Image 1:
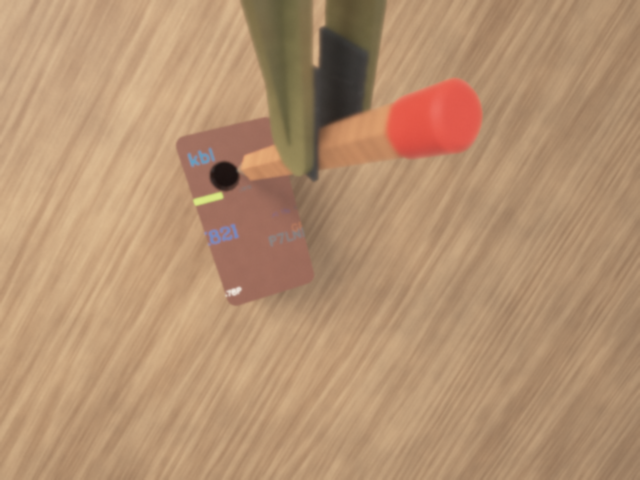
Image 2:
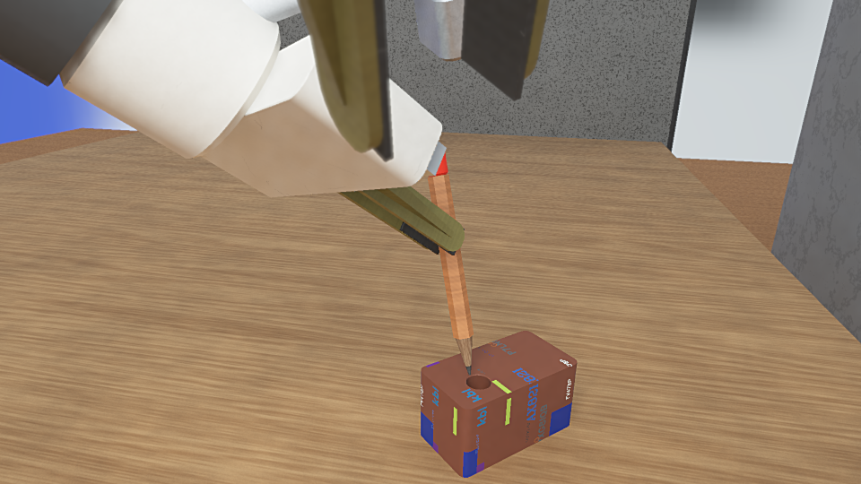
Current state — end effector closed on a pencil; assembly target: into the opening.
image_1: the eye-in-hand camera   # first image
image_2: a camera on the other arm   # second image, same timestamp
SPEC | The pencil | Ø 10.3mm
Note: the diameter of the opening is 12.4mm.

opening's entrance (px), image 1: [225, 176]
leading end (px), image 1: [238, 170]
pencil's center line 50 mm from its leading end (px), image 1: [286, 158]
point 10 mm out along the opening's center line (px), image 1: [224, 177]
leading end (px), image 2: [469, 374]
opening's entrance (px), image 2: [478, 381]
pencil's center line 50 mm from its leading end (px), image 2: [454, 279]
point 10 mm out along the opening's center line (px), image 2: [479, 364]
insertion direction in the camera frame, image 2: [-0.01, 0.94, 0.35]
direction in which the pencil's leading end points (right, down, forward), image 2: [0.16, 0.98, 0.13]
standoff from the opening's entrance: 1.1 mm
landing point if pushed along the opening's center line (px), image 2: [469, 376]
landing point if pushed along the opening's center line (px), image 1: [238, 170]
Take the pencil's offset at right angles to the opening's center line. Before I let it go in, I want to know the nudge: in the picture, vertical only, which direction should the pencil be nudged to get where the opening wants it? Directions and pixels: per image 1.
Down
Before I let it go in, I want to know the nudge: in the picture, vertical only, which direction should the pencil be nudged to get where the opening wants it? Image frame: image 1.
Down
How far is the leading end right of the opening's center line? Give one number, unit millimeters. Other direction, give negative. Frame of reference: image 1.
5.4
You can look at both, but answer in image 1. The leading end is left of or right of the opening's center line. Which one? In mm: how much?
right, 5.4 mm
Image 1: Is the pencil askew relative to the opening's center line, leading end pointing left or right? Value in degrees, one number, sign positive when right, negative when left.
-15
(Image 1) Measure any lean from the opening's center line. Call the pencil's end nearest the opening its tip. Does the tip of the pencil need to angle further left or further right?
Further right
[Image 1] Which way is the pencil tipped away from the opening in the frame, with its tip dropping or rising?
dropping
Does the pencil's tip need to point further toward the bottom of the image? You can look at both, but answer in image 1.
No
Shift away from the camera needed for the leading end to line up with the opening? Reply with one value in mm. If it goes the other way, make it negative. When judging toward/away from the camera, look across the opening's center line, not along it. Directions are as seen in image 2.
-3.8
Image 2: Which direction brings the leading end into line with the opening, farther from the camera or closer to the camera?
closer
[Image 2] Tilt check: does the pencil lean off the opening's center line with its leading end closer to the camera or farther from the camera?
closer
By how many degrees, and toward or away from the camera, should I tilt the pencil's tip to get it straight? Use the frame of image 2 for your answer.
12 degrees, away from the camera.
